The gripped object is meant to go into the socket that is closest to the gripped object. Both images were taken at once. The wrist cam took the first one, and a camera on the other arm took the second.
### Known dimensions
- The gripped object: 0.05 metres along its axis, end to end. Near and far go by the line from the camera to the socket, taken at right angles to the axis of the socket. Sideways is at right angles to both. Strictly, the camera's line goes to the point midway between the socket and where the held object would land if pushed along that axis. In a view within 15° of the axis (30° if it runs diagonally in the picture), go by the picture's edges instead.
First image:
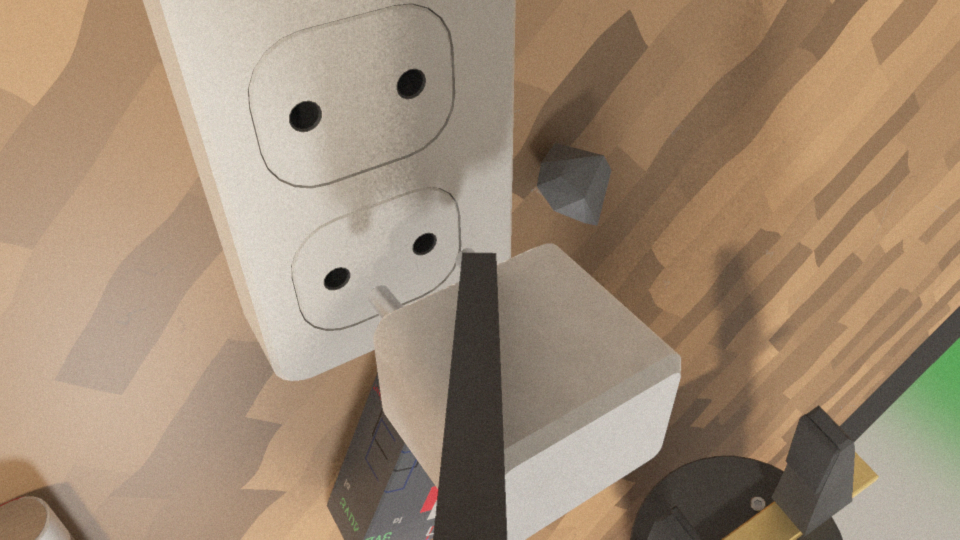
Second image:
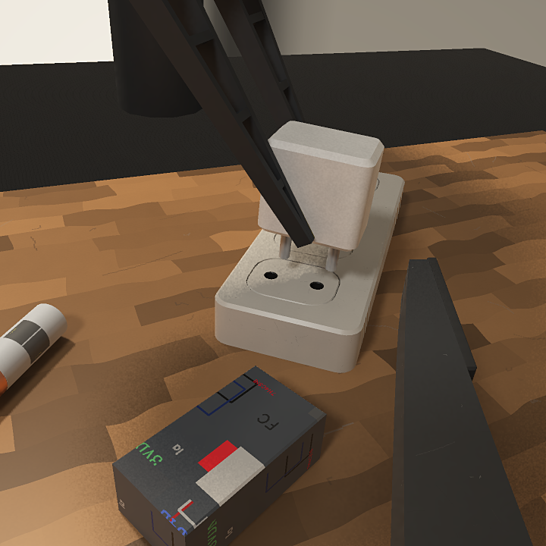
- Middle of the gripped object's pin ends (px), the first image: (421, 273)
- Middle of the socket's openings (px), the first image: (381, 261)
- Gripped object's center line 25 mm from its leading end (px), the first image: (495, 357)
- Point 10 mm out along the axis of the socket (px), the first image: (405, 291)
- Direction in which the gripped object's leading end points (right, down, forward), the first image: [-0.56, -0.57, 0.61]
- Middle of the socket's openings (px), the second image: (293, 280)
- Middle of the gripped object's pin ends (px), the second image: (307, 263)
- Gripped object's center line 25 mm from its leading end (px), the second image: (316, 205)
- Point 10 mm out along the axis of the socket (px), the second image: (295, 259)
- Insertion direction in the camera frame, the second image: [-0.06, 0.84, 0.54]
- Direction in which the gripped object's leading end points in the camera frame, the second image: [-0.10, 0.83, 0.55]
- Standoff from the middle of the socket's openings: 8.5 mm
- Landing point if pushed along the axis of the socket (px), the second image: (305, 281)
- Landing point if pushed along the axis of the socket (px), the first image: (401, 248)
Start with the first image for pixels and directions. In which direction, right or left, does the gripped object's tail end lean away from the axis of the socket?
Right
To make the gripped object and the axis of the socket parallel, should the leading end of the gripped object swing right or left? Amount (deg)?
2° right
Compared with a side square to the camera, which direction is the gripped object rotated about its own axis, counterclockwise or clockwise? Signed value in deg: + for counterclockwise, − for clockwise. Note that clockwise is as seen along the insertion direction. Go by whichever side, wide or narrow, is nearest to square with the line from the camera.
-27
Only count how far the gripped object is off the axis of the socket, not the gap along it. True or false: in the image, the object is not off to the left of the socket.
True
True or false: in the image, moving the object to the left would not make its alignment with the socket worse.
True
